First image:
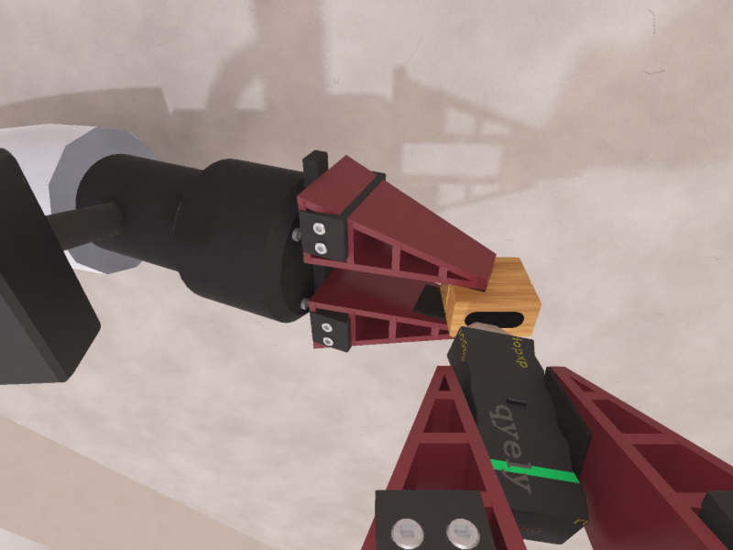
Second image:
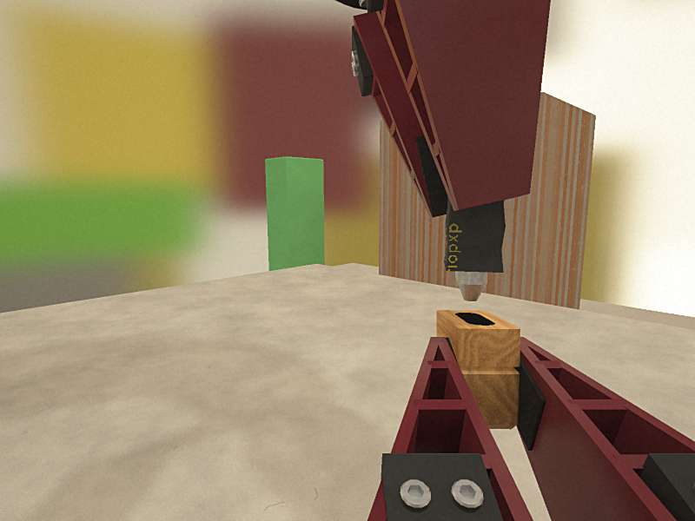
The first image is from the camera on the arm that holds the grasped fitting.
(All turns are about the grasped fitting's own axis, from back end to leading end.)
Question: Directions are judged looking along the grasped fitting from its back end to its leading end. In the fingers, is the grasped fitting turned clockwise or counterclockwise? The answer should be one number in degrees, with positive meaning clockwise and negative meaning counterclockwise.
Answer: +11

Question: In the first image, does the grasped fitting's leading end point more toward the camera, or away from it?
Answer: Away

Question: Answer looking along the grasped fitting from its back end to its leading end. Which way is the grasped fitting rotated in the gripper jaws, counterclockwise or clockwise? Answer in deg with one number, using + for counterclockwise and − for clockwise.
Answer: -11
